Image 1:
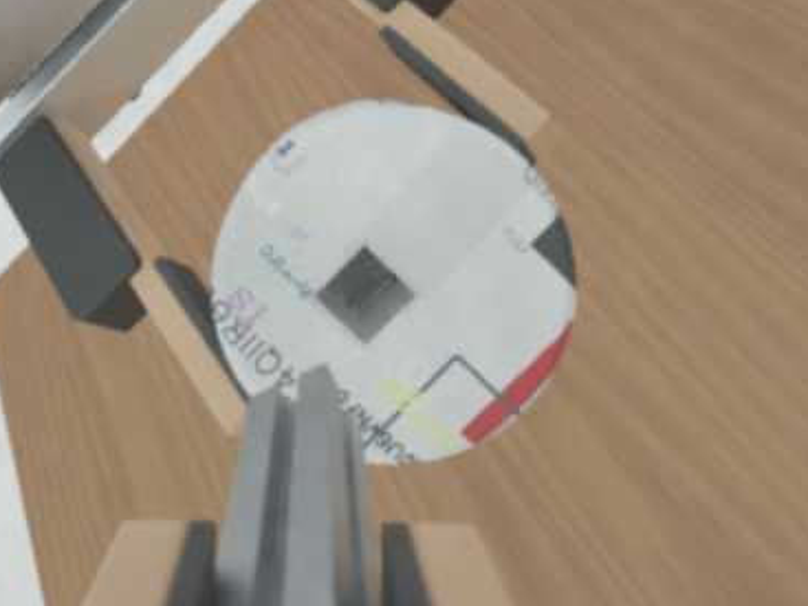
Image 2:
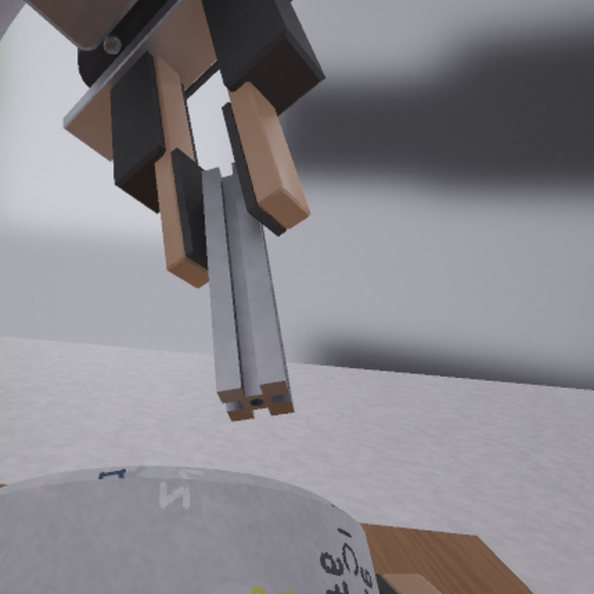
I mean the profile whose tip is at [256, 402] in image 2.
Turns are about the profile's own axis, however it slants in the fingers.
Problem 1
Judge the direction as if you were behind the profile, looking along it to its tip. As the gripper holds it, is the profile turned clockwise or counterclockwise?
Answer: counterclockwise
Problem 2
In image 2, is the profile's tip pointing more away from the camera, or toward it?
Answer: toward
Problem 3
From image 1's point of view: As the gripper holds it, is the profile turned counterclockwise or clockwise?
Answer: counterclockwise
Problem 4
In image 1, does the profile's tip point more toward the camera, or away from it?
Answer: away
